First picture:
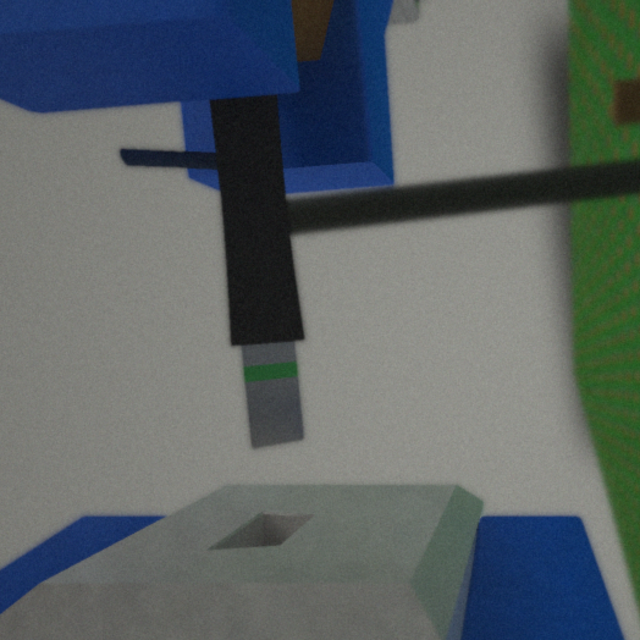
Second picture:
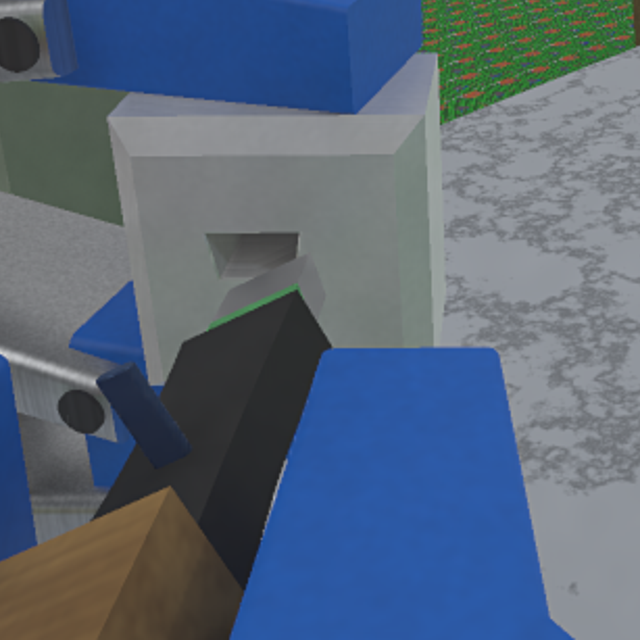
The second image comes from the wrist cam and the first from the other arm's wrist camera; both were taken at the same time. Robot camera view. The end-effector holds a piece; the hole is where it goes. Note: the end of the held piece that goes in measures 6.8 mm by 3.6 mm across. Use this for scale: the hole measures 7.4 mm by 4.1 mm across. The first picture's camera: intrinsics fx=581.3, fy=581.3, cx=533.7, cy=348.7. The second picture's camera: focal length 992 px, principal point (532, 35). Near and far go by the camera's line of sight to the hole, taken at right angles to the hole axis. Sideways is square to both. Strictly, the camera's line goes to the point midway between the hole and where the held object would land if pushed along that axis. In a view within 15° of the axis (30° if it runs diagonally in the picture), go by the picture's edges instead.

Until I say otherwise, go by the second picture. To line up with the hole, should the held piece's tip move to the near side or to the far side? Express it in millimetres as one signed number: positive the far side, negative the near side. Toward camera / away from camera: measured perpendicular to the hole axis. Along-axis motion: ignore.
2
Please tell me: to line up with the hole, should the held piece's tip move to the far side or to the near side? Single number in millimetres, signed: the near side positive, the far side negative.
-2
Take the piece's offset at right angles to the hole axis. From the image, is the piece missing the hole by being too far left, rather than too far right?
No
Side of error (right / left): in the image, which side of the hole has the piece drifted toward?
Right
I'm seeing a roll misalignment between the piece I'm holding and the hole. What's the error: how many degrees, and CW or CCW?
25.9° CCW
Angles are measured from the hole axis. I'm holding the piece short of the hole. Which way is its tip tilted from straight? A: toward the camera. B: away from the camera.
B
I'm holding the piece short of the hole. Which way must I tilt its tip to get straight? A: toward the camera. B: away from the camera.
A
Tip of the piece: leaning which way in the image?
Right
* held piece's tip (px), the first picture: (277, 439)
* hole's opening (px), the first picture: (267, 528)
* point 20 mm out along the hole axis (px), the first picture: (261, 247)
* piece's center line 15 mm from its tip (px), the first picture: (257, 244)
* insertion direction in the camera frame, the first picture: [0.00, 1.00, 0.05]
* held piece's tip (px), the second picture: (282, 288)
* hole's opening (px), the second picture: (254, 256)
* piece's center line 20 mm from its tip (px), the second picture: (200, 473)
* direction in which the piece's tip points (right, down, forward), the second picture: [-0.02, -0.26, 0.97]
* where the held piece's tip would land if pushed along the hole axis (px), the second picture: (298, 247)
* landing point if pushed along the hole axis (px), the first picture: (278, 512)
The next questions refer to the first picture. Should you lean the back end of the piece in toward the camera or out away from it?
toward
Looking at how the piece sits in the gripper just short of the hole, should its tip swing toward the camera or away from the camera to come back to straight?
Its tip should swing 2.1° away from the camera.
